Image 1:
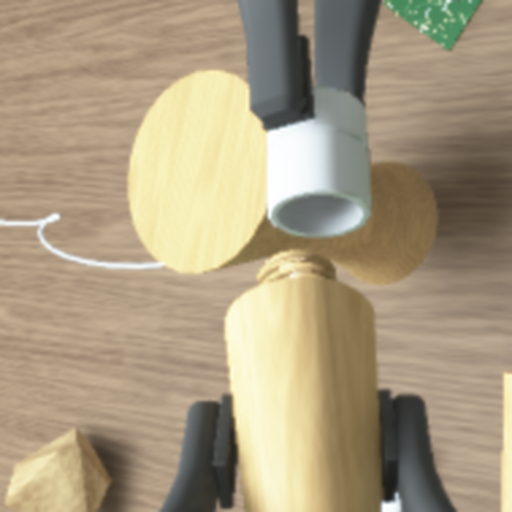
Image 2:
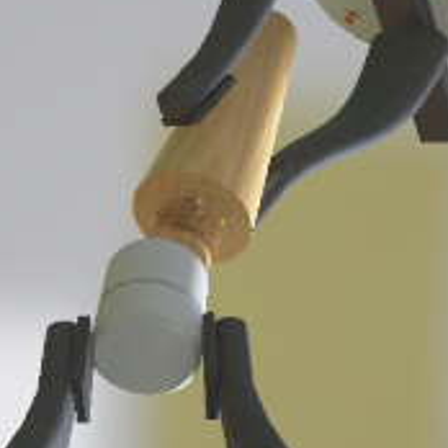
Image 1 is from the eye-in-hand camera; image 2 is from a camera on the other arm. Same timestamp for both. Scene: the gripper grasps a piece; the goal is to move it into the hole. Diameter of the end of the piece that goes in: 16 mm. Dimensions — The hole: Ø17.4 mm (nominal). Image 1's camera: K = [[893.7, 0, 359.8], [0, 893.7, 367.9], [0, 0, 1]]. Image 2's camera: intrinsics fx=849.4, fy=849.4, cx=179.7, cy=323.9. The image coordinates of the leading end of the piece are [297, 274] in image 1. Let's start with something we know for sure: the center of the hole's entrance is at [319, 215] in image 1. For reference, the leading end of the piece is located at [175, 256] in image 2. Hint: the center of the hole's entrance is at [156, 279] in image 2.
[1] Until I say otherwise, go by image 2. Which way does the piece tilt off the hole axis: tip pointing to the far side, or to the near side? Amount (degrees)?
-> 11 degrees to the far side
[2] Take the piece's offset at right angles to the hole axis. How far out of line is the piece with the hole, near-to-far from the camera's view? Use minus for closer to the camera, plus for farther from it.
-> +3.5 mm
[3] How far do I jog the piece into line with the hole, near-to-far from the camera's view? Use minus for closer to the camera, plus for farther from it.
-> -3.5 mm
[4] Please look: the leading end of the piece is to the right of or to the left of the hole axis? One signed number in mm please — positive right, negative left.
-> 3.3
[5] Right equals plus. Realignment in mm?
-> -3.3 mm
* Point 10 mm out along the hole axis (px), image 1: [321, 260]
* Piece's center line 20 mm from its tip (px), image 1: [303, 358]
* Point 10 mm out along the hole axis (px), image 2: [161, 250]
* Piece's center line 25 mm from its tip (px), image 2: [206, 183]
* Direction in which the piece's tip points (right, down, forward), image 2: [-0.29, 0.75, -0.60]
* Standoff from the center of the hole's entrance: 13.1 mm
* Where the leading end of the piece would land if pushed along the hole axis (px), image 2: [170, 294]
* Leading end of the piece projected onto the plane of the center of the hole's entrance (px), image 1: [296, 214]
